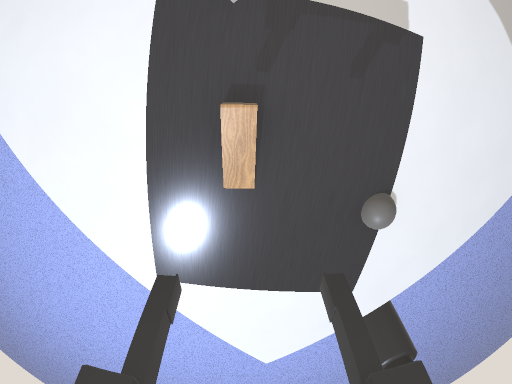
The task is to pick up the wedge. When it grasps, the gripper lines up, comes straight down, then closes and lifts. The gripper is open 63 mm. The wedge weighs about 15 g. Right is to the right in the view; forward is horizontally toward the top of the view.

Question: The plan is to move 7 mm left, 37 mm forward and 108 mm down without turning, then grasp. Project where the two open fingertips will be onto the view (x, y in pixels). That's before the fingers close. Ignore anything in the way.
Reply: (199, 142) and (281, 141)

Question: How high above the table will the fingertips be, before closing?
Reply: 24 mm

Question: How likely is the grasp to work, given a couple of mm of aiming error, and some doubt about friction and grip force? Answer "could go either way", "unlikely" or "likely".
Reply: unlikely
